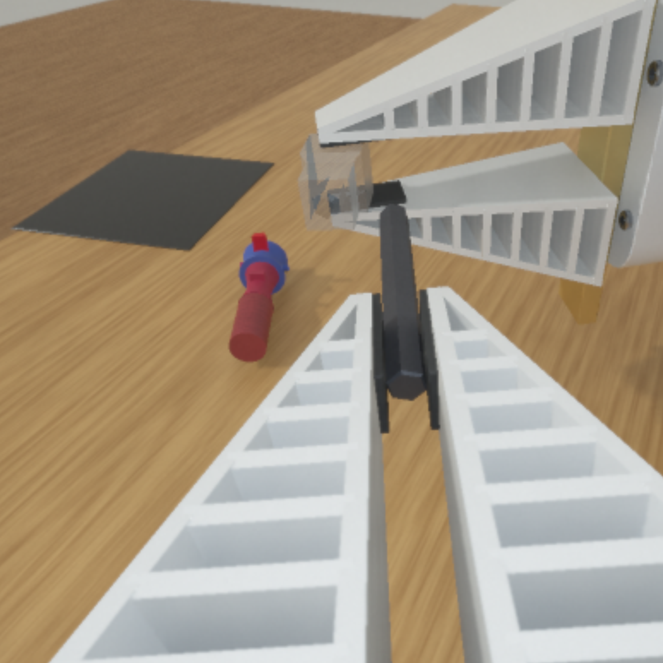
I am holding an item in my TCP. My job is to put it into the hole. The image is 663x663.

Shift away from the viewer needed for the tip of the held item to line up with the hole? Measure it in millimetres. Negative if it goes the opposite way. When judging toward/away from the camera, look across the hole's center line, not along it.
6
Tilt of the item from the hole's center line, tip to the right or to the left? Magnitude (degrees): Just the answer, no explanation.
7 deg left
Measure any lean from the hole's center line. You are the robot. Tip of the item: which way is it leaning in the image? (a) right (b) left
b
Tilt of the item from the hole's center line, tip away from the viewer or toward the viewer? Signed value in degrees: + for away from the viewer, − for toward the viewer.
3
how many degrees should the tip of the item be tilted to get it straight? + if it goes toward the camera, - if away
+3°
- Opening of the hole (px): (326, 205)
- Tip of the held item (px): (393, 216)
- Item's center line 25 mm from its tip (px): (399, 283)
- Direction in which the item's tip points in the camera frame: [-0.03, -0.66, 0.75]
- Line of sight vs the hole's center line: 30 deg
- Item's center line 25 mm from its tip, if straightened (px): (379, 285)
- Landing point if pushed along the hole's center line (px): (396, 201)
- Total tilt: 8 deg
